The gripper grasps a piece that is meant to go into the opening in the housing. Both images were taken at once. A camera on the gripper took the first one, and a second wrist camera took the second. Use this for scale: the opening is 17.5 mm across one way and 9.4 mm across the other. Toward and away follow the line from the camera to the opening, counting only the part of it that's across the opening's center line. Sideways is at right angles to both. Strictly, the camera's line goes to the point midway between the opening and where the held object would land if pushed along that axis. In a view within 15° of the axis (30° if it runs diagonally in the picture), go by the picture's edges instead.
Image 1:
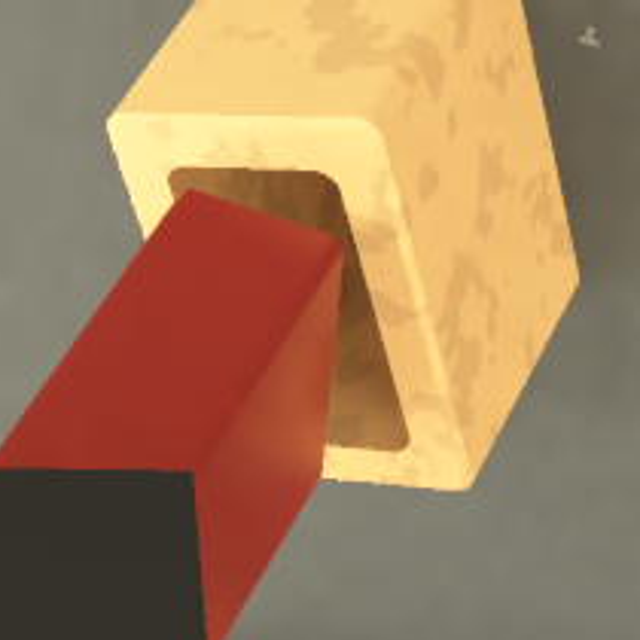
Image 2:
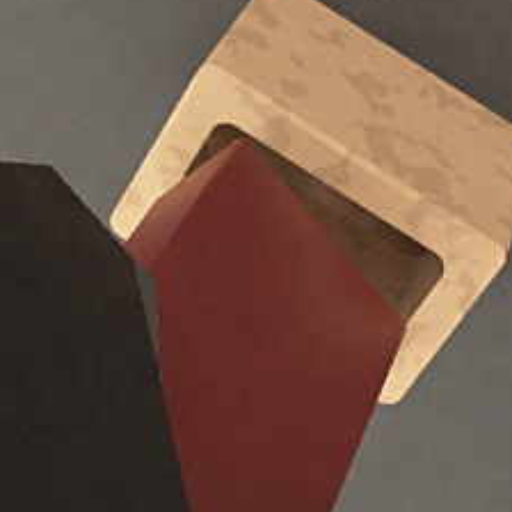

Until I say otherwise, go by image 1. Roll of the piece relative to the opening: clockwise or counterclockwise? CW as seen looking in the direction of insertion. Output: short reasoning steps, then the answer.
Across its tip, its midline runs from (188, 310) to (326, 357)
Matched to the opening, that would run from (191, 329) to (324, 338)
So it's rolled about 19° clockwise
So: clockwise
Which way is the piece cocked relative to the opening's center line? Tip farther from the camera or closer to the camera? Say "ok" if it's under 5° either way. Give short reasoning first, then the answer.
If it were straight, the piece would be seen about 48° from end-on
It's seen about 48° from end-on
Its back end leans 48 - 48 = 0°
So: ok
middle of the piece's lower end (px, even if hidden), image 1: (257, 334)
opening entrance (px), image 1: (291, 313)
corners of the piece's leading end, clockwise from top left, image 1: (192, 189), (337, 237), (316, 467), (185, 420)
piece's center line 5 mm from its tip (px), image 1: (215, 398)
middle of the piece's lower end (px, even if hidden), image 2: (281, 263)
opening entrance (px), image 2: (299, 241)
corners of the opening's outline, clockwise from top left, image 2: (220, 115), (452, 263), (377, 363), (154, 221)
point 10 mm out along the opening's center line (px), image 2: (260, 315)
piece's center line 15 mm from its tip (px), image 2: (215, 381)
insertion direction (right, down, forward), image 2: [0.32, -0.45, 0.84]
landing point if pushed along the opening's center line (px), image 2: (288, 249)
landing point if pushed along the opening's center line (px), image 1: (274, 307)
